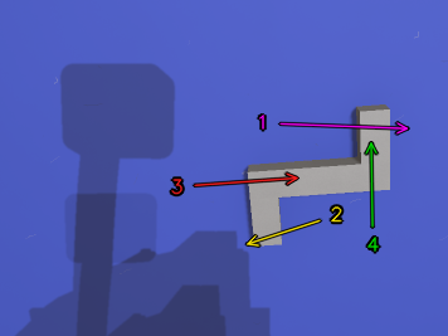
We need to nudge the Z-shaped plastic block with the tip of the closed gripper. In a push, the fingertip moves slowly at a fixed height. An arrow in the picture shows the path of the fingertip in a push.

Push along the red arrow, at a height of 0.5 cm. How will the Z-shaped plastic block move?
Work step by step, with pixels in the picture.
The push goes from (194, 185) to (297, 178).
In the picture, it goes mostly right.
The center of mass is at (318, 176).
The push's line passes through the center of mass.
Pushing right, through the center of mass, slides it with almost no turn.
Answer: It slides along with almost no turn.
